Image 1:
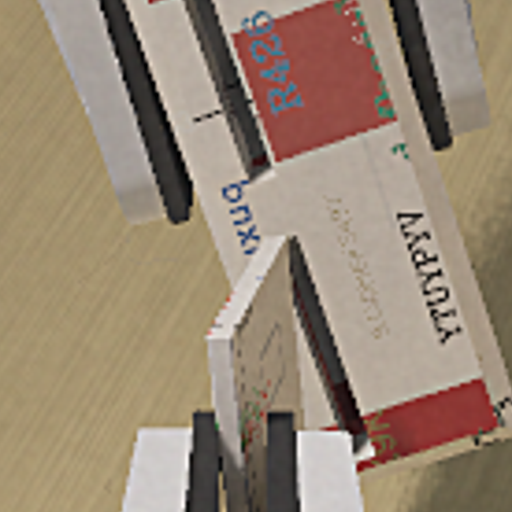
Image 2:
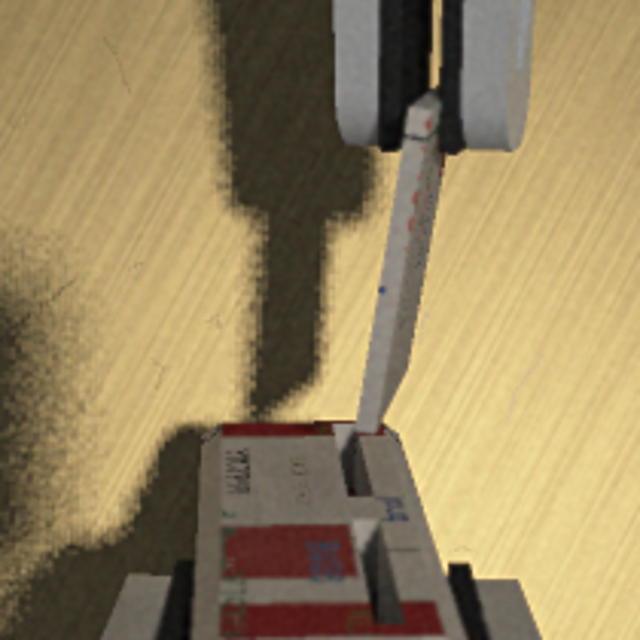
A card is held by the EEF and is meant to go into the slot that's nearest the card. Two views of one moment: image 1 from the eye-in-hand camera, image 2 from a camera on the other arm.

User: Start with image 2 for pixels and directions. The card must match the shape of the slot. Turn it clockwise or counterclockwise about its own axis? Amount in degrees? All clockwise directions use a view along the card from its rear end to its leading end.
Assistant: counterclockwise, 14°
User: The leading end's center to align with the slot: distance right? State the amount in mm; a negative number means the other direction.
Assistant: -3
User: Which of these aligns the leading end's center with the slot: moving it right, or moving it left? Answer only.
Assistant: left
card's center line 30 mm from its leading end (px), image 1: (238, 467)
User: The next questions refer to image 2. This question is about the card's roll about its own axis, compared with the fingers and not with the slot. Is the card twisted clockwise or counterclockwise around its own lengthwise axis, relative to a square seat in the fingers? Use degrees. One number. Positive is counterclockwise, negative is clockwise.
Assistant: +7
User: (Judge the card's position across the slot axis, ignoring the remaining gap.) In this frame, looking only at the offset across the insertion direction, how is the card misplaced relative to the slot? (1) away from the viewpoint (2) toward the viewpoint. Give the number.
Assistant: 2
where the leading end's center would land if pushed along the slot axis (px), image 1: (287, 333)
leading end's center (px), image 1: (287, 356)
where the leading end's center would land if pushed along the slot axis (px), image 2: (381, 467)
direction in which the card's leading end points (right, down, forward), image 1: [0.17, -0.32, 0.93]
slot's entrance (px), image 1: (324, 351)
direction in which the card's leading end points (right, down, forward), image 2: [-0.15, 0.93, 0.35]
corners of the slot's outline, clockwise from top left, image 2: (332, 424), (355, 424), (374, 497), (347, 497)
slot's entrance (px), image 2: (352, 458)
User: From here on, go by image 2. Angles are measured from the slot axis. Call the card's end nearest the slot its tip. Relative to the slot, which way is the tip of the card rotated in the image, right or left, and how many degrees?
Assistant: Left, 8 degrees
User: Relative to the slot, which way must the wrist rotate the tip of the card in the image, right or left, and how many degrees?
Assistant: Right, 8 degrees
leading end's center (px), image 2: (382, 399)
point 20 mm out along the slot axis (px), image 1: (330, 416)
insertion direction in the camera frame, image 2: [-0.01, 0.95, 0.32]
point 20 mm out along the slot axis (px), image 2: (355, 277)
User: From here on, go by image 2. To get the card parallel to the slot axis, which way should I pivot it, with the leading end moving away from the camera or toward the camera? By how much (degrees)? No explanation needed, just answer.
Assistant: toward, 1°
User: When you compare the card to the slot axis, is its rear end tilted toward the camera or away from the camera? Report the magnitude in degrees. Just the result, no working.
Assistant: toward, 1°
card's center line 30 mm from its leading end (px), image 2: (432, 114)
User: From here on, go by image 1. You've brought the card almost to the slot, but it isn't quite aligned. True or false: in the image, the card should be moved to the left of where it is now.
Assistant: False
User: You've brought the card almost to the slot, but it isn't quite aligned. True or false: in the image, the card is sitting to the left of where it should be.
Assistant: True
